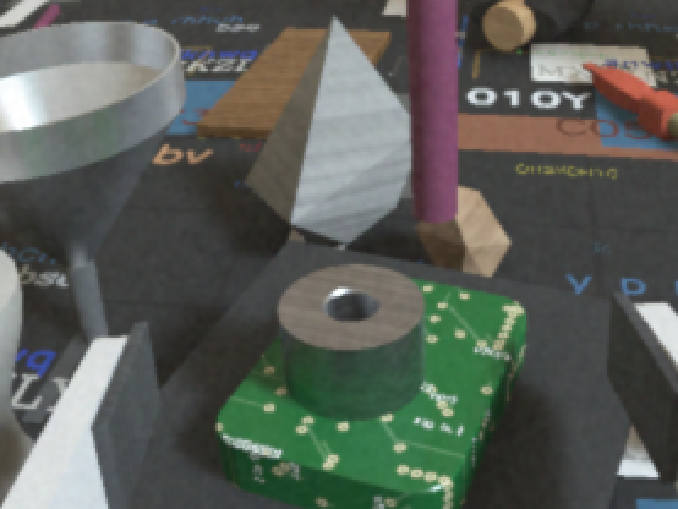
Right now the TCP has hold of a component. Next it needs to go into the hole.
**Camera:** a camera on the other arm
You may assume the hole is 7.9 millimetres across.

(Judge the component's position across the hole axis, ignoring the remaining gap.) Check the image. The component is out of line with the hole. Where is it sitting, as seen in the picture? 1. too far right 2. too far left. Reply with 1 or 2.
1
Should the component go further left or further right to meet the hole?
left
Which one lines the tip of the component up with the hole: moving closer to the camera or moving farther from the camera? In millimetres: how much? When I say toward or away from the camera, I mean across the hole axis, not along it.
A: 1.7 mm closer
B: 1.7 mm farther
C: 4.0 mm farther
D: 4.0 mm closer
C
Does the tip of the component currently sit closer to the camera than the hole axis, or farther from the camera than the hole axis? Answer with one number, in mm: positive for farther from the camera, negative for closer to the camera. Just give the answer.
-4.0
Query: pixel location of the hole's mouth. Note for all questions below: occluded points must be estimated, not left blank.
[351, 304]
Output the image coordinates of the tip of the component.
[434, 211]
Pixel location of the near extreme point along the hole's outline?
[350, 320]
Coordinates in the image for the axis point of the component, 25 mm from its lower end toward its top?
[432, 35]
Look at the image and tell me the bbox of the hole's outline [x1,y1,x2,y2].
[324, 289, 377, 320]
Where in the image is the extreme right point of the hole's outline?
[377, 304]
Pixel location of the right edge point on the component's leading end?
[457, 210]
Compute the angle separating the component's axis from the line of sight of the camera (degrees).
60 degrees
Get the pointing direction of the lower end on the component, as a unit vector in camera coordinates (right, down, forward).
[0.08, 0.82, 0.56]
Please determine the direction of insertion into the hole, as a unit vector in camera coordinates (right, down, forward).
[0.08, 0.82, 0.56]
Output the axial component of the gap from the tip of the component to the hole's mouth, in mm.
17.8 mm
